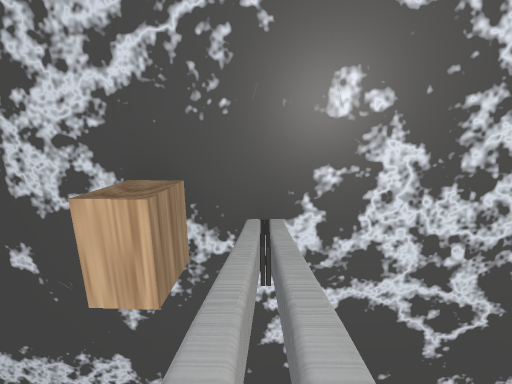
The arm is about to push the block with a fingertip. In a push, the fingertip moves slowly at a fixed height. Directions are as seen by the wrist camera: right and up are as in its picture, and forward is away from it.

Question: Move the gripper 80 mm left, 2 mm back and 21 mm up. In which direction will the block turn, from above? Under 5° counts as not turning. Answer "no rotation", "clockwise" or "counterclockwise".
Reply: counterclockwise
